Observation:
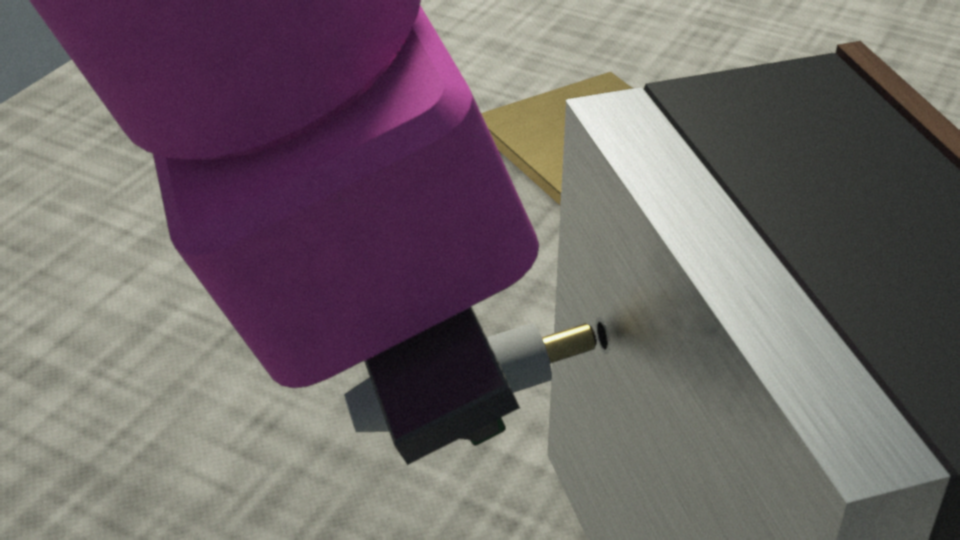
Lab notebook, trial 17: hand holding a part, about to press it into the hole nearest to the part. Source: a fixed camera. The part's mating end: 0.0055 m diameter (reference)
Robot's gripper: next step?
Swing the part's back end 6 degrees toward the top of the picture and 5 degrees to the near side, pivoting on its tip. Then slide it straight in.
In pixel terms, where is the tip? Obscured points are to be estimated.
(593, 335)
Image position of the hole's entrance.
(602, 335)
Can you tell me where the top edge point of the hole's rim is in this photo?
(599, 321)
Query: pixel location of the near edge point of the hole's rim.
(607, 334)
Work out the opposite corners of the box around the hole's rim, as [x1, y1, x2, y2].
[597, 321, 608, 350]
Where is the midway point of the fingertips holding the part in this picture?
(471, 395)
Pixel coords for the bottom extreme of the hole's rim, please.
(605, 350)
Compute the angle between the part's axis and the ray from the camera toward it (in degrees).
77
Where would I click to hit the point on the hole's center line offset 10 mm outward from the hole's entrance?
(554, 345)
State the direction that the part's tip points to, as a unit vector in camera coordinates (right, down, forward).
[0.94, -0.29, 0.16]
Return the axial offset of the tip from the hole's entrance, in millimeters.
1.9
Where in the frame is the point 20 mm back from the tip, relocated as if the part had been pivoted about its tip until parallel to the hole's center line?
(496, 355)
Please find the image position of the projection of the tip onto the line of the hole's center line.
(593, 337)
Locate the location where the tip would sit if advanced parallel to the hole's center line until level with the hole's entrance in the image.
(602, 333)
